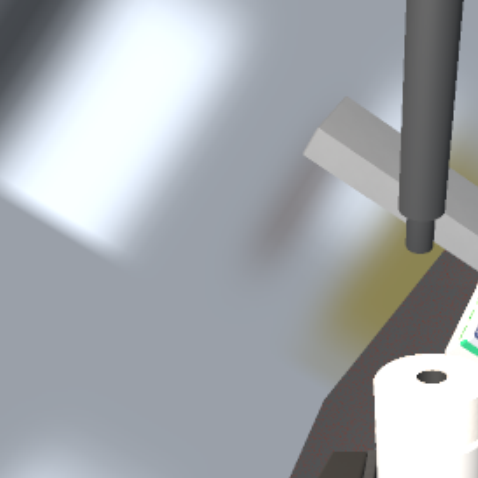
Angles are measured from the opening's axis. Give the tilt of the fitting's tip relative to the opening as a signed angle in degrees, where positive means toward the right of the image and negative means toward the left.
-4°
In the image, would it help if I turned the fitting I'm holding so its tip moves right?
Yes
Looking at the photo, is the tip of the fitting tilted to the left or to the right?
To the left.
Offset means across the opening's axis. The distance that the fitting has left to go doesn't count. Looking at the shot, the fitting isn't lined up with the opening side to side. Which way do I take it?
Right
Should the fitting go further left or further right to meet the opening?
right
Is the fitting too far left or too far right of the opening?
left
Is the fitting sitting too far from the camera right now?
Yes
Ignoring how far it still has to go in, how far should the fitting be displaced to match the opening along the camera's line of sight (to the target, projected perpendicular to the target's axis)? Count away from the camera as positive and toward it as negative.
-5 mm
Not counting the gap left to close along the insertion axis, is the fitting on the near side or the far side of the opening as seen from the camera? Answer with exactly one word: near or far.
far
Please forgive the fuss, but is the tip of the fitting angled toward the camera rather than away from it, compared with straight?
No
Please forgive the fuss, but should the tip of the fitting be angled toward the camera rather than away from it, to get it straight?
Yes
